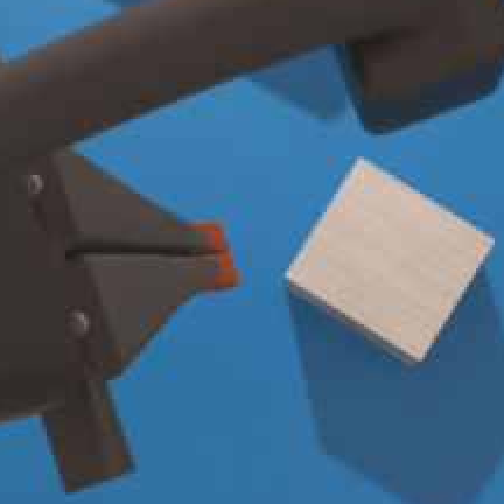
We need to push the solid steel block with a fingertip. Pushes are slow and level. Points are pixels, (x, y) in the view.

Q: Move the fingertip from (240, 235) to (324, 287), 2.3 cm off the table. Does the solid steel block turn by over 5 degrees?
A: Yes

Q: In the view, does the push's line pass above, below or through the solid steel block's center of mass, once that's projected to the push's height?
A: Below it

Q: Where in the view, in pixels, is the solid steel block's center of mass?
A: (386, 264)

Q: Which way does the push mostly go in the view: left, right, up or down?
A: right
